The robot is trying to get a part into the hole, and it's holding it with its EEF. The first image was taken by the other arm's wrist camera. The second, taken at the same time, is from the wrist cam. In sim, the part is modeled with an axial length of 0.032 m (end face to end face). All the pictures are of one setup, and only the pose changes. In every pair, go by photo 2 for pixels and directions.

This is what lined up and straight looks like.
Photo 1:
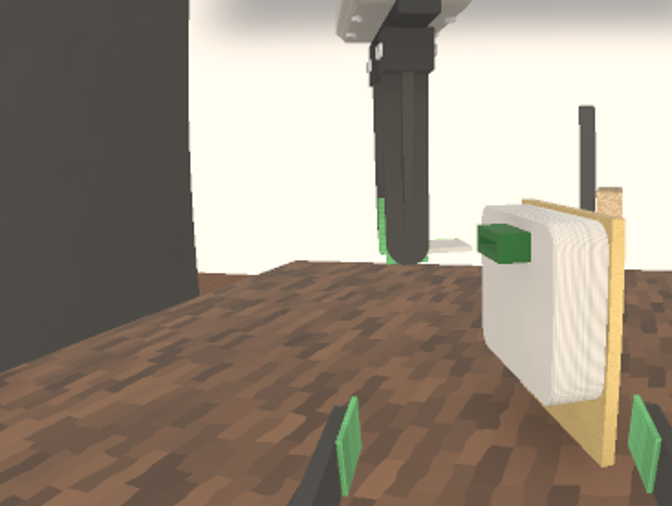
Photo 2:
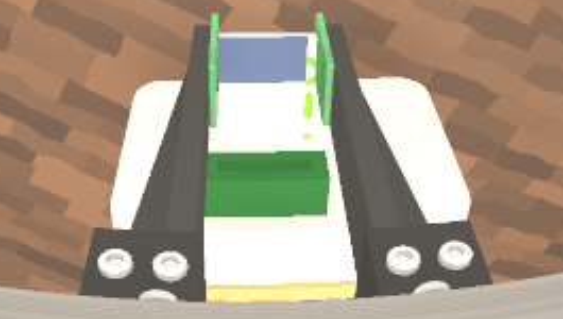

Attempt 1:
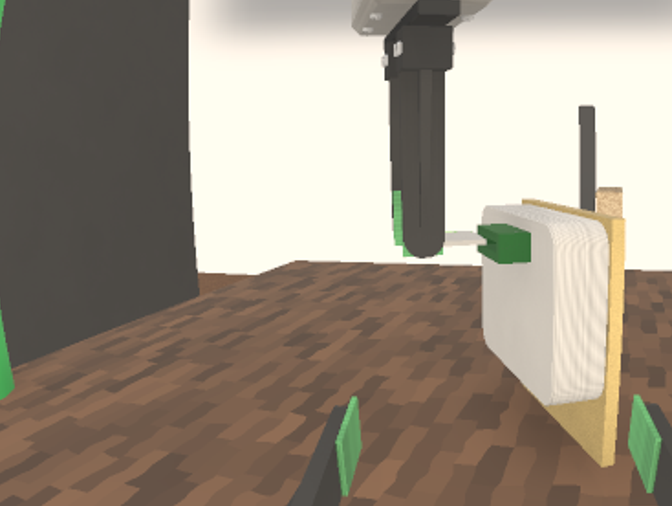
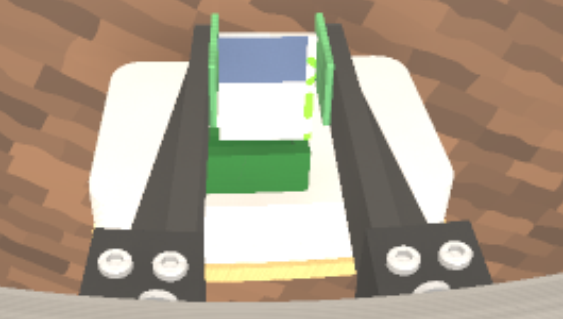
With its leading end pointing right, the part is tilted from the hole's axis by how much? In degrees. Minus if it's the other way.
0
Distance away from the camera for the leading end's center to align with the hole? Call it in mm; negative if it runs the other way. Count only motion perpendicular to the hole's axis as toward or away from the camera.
+1.8
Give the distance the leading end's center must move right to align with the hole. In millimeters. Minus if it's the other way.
-5.6
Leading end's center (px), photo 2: [265, 138]

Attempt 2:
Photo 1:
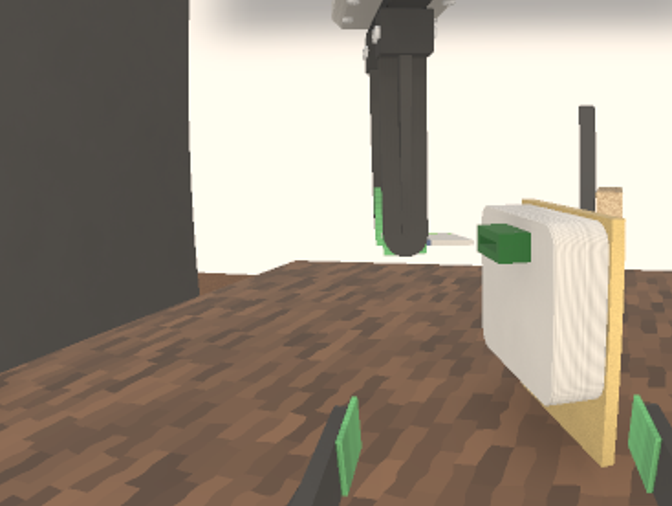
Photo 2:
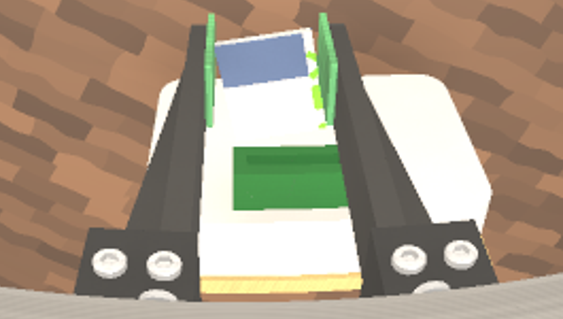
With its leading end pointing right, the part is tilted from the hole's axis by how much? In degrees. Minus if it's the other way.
+10
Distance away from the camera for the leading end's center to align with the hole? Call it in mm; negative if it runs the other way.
+3.5
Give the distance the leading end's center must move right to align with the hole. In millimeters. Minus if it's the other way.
+3.8
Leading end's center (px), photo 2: [281, 132]

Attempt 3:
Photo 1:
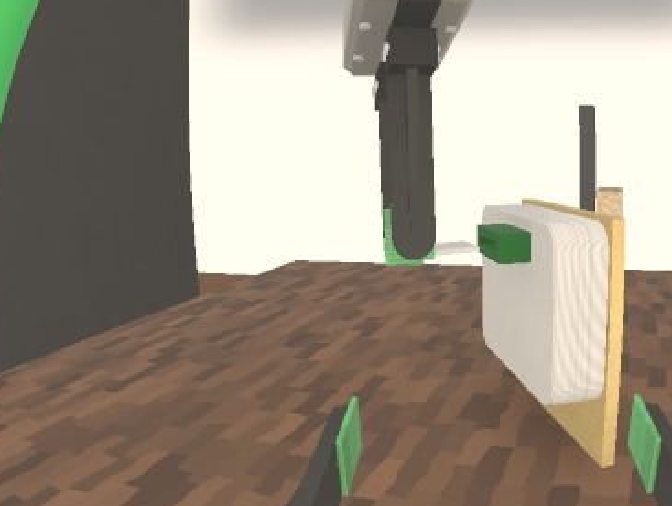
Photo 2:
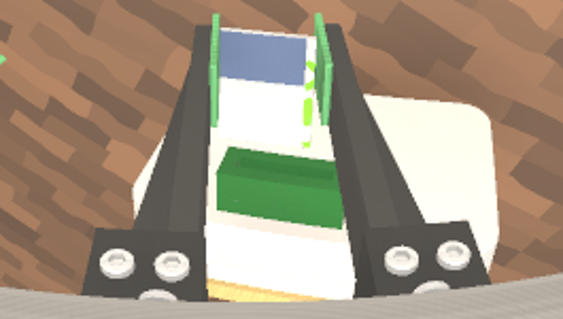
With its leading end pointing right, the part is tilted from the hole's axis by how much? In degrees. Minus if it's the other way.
0
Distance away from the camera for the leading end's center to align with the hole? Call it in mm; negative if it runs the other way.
-1.0
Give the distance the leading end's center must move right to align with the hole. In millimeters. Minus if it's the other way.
+5.6
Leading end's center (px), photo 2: [264, 141]

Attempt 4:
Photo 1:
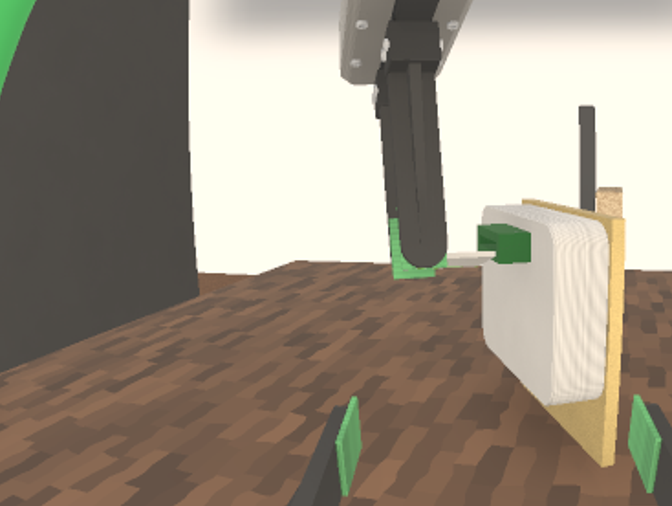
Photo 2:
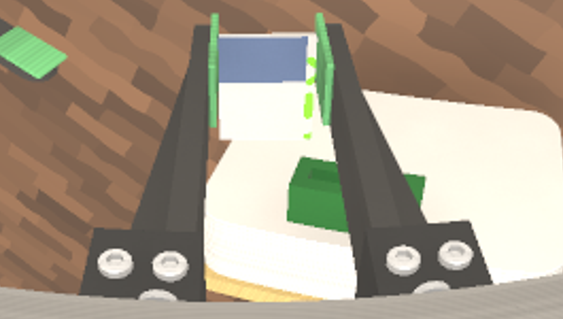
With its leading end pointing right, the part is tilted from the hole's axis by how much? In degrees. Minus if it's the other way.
0
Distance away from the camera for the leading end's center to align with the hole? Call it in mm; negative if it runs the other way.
-7.1
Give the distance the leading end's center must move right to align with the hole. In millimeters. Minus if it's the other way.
+25.3
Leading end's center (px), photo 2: [265, 137]
